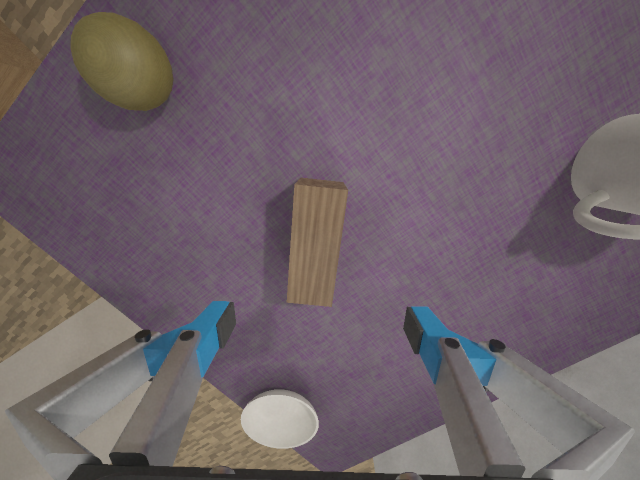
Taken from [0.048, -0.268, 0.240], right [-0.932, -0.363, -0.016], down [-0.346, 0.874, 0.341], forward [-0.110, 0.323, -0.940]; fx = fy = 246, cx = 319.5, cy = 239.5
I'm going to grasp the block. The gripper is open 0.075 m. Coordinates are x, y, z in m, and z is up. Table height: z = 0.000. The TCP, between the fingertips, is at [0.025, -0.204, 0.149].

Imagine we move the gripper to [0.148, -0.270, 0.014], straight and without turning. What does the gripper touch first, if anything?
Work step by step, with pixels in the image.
Path of the gripper's tip: [319, 315] to [211, 101]
Height above the table: 0.149 m to 0.014 m
After 0.175 m, a finger hits the ball at [153, 103].
Answer: The ball

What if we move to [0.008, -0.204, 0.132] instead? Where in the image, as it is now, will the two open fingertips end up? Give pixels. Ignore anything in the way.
[277, 301] and [422, 305]

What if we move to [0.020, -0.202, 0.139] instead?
[252, 305] and [406, 309]

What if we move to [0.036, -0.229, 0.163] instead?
[209, 271] and [422, 277]

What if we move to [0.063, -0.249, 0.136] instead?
[183, 180] and [363, 184]

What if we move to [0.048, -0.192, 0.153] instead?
[173, 320] and [345, 325]

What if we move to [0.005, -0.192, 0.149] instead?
[270, 345] and [431, 349]

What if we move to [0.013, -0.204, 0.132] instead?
[269, 298] and [415, 302]
